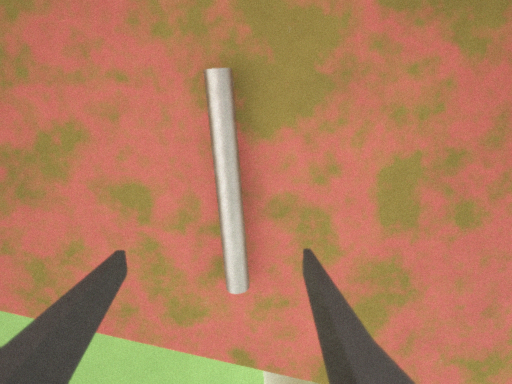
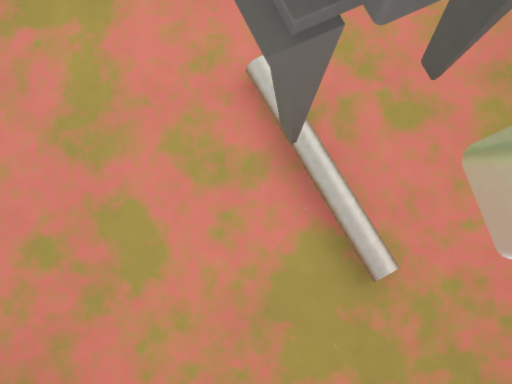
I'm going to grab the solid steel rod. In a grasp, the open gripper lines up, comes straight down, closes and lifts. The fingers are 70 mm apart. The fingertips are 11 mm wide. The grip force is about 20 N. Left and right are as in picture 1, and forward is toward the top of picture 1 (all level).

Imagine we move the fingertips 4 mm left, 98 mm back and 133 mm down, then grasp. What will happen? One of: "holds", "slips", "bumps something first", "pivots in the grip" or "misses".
pivots in the grip

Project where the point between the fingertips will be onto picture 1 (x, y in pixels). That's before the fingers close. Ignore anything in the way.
[229, 286]

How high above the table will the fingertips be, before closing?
9 mm

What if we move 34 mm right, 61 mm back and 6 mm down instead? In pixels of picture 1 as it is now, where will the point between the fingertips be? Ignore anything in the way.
[293, 368]

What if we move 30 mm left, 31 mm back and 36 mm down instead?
[166, 279]
